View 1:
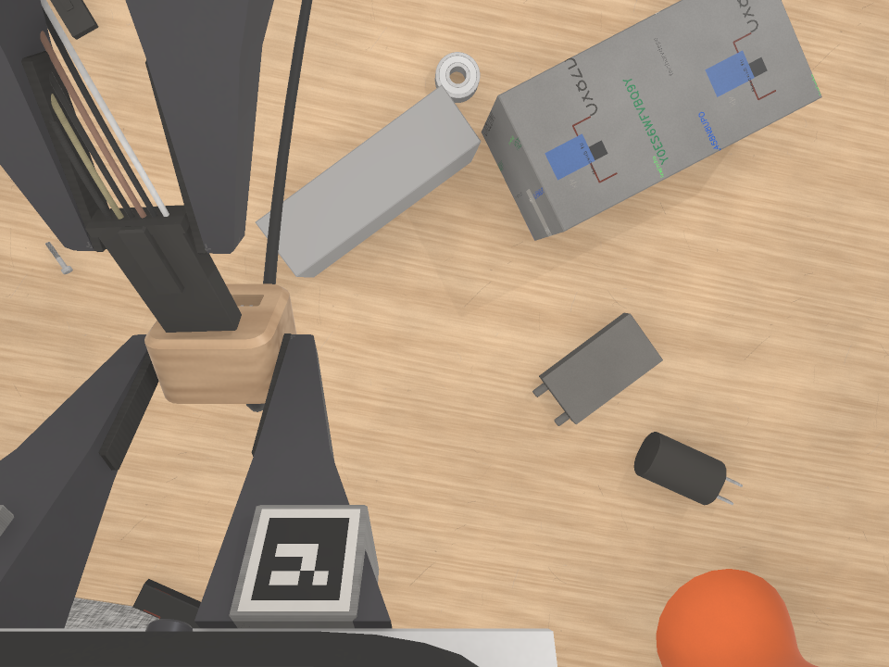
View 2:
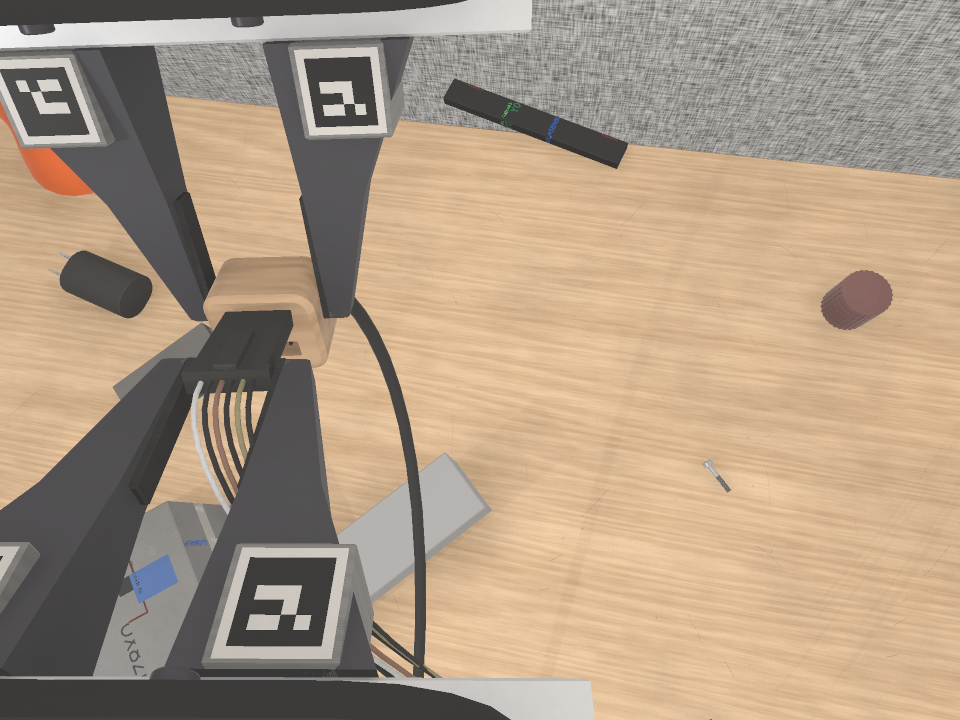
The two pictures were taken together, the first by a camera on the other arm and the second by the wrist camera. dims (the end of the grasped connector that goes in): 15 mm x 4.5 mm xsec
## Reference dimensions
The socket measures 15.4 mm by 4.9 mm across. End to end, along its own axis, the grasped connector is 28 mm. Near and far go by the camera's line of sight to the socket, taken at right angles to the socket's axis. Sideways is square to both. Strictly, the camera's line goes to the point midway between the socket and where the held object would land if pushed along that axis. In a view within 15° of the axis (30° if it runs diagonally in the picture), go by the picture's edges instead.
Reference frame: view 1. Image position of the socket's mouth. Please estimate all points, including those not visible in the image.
[226, 300]
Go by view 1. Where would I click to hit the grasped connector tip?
[204, 324]
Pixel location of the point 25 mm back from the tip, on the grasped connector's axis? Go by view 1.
[145, 229]
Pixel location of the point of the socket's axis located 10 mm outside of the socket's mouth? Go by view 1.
[216, 259]
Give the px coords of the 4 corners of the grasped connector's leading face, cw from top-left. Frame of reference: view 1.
[172, 316], [242, 314], [237, 331], [165, 333]
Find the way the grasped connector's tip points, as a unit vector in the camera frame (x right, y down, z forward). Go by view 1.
[0.08, 0.63, 0.77]
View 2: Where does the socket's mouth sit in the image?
[269, 349]
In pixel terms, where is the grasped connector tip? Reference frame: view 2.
[259, 318]
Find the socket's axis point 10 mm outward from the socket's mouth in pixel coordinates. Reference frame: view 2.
[259, 378]
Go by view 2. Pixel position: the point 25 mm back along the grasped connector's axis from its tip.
[231, 374]
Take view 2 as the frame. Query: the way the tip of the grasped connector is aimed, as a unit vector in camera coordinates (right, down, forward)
[-0.08, -0.50, 0.87]
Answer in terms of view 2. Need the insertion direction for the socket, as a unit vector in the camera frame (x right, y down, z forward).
[0.00, -0.71, 0.71]
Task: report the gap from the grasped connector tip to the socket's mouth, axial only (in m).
0.001 m
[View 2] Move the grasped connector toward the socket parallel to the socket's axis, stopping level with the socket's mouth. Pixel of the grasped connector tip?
[260, 315]
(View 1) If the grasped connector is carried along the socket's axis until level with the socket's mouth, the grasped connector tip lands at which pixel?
[205, 328]
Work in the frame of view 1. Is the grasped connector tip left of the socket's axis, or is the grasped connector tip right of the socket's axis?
Left
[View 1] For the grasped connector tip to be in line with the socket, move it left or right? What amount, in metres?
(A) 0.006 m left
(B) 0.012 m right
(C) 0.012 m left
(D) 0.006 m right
D
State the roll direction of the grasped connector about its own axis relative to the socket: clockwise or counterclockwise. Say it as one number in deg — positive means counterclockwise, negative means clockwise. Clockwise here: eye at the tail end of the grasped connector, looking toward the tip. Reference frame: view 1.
-2
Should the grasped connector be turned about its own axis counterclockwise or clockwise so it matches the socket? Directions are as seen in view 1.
Counterclockwise
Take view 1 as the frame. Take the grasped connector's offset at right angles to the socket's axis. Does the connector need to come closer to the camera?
No.
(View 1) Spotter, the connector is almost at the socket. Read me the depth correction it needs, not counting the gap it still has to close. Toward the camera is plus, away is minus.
-9 mm
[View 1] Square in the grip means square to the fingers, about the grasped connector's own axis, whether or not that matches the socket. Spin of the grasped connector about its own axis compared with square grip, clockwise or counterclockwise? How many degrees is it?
Counterclockwise, 1°
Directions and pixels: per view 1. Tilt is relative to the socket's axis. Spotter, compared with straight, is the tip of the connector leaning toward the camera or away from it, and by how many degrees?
Away from the camera, 12°
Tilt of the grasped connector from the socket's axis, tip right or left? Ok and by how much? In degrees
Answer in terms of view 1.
Right, 11°
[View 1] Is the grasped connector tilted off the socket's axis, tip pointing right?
Yes
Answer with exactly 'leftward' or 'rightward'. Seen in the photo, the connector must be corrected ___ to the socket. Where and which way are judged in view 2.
rightward
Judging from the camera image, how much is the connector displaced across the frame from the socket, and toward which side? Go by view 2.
4 mm toward the left
